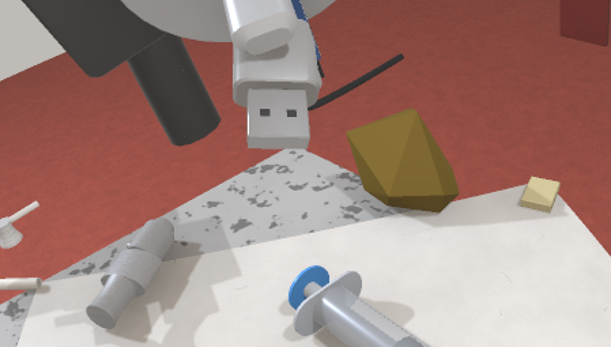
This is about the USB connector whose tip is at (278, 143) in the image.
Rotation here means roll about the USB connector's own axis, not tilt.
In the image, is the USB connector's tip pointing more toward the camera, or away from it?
toward

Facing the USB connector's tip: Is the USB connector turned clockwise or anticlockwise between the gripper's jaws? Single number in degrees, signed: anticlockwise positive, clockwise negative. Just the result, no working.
-22

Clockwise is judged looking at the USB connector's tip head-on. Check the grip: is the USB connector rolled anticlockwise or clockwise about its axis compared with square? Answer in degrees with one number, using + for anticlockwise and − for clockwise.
-22

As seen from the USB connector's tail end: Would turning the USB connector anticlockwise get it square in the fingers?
no
